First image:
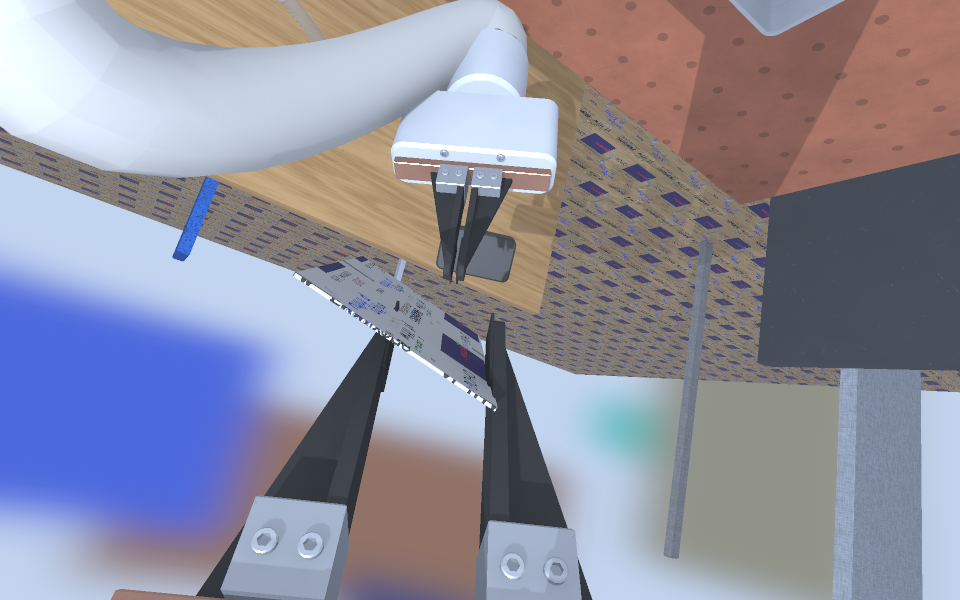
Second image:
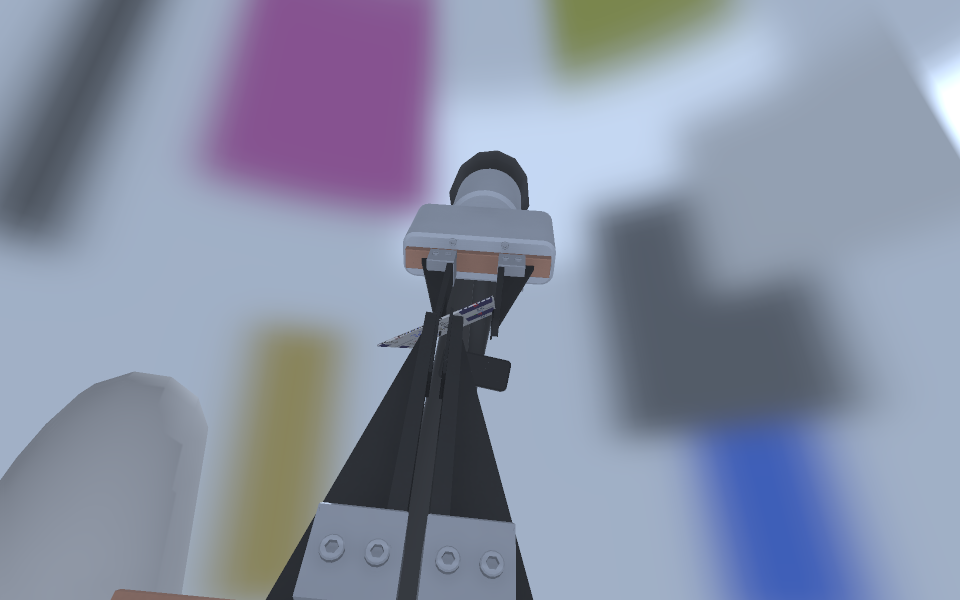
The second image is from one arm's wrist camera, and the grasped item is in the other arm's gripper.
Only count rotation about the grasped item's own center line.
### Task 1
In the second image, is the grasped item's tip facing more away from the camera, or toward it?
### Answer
Toward

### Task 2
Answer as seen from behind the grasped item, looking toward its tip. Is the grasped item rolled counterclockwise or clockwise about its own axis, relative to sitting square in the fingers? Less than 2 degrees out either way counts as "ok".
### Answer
Clockwise

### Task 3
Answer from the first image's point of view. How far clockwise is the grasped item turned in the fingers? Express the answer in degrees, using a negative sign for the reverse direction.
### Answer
27

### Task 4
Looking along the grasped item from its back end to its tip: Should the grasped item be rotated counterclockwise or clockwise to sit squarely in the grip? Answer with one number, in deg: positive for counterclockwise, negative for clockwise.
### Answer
27
